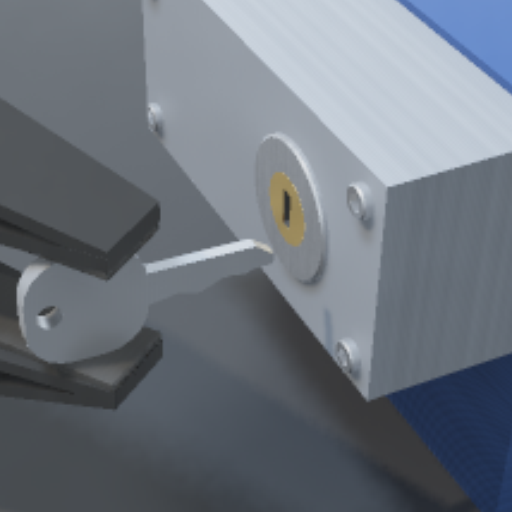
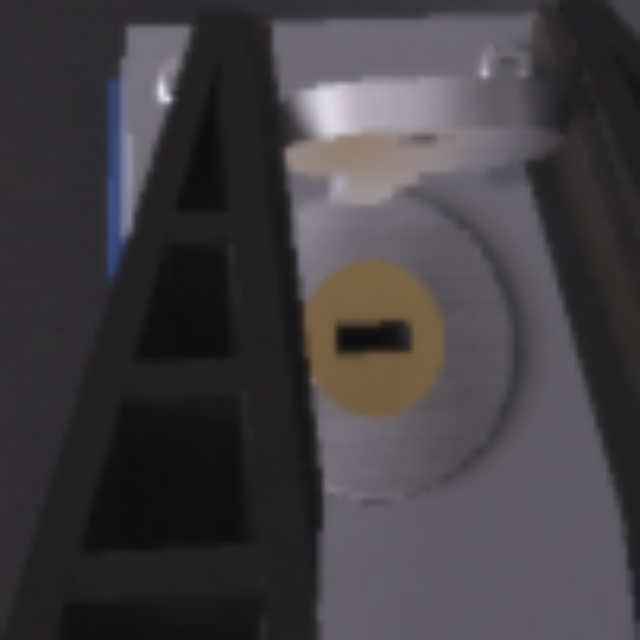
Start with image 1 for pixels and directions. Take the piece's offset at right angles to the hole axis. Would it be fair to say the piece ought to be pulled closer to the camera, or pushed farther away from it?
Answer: pushed
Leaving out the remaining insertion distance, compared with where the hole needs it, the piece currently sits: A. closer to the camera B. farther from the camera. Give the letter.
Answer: A
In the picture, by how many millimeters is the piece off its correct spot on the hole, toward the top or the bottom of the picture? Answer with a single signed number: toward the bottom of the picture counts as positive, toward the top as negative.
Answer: +6.1 mm
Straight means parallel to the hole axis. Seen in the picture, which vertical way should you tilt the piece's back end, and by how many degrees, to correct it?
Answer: Down, 2°
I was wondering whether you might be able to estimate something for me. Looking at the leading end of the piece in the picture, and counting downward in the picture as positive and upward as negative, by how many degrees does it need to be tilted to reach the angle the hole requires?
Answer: -2°
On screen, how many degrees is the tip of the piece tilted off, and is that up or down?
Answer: 2°, down
